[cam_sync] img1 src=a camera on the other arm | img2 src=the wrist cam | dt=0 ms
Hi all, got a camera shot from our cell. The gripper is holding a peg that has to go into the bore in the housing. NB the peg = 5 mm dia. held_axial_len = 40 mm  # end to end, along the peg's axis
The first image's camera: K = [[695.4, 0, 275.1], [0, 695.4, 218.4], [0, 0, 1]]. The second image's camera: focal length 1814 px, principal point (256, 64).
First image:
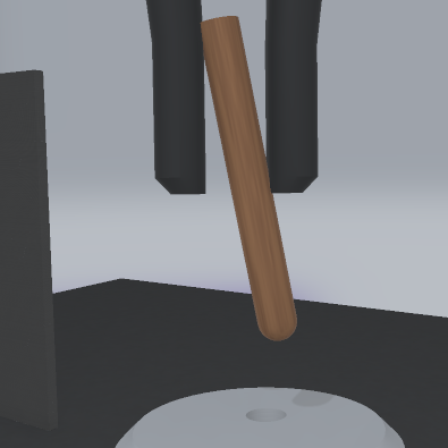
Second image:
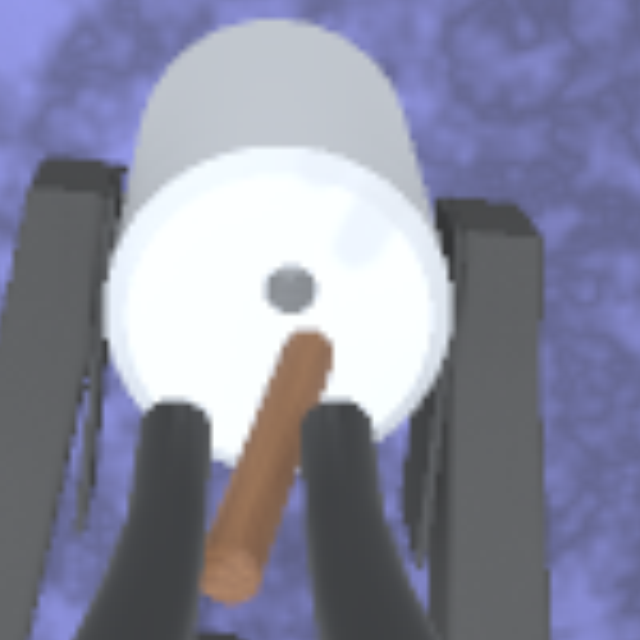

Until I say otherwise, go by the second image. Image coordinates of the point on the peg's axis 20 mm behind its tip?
(275, 444)

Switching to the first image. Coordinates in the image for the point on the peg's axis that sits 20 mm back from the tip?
(250, 185)

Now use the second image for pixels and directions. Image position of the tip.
(312, 343)

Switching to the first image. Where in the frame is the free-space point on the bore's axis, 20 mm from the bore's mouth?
(264, 261)

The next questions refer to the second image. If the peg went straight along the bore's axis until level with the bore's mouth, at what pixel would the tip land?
(309, 303)

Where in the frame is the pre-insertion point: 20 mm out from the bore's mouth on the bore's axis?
(295, 372)

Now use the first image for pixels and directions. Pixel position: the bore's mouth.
(266, 414)

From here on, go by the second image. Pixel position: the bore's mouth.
(290, 289)

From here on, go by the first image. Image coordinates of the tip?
(281, 339)

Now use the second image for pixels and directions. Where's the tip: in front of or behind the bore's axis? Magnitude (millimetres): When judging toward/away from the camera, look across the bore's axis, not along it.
1.6 mm behind

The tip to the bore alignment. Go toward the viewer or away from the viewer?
Toward

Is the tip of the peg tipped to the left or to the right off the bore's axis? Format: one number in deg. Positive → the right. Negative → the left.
11

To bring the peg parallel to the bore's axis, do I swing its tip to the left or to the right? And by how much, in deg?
11° left

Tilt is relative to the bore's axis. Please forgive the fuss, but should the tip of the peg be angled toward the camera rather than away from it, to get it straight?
No

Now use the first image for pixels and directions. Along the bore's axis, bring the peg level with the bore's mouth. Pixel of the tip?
(281, 417)

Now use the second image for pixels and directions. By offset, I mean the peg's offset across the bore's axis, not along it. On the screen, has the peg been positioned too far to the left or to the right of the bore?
It has been positioned too far to the right.

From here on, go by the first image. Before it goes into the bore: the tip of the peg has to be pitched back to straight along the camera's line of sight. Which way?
Toward the lens

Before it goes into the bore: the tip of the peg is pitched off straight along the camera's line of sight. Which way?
Away from the lens
